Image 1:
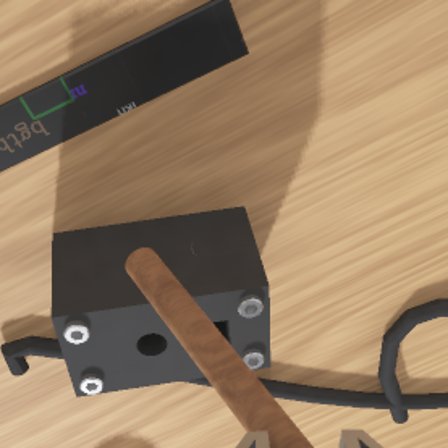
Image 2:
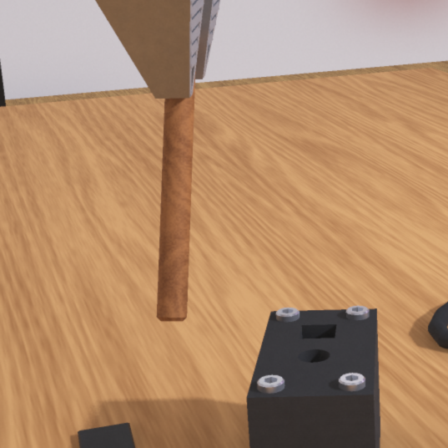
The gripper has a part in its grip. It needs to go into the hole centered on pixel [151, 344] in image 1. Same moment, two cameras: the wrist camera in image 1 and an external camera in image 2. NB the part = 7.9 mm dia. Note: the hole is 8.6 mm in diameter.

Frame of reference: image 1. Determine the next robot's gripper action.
Swing the part's rear end 21 degrees left, pivoting on its tip. Move the part 1 mm right and 37 mm farther from the camera. Then push it straight in.
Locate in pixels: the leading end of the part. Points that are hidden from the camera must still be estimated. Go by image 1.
[139, 259]
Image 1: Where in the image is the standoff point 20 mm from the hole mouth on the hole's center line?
[158, 397]
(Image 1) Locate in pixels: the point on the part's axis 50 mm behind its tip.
[252, 404]
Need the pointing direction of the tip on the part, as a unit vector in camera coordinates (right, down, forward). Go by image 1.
[-0.50, -0.65, 0.58]
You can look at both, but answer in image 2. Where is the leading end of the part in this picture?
[171, 321]
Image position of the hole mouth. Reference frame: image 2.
[314, 355]
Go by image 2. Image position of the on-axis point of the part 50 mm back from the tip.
[178, 133]
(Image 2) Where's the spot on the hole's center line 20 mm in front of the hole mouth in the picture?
[310, 285]
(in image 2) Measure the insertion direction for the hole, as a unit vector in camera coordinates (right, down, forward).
[0.02, 0.96, 0.28]
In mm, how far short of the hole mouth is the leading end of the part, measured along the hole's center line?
10 mm
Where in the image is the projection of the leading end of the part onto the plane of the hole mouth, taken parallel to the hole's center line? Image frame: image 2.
[174, 357]
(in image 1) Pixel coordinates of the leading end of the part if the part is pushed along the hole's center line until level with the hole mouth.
[135, 233]
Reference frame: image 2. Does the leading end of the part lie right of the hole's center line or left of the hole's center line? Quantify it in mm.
Left, 37 mm
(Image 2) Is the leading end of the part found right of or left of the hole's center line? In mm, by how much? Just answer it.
Left, 37 mm
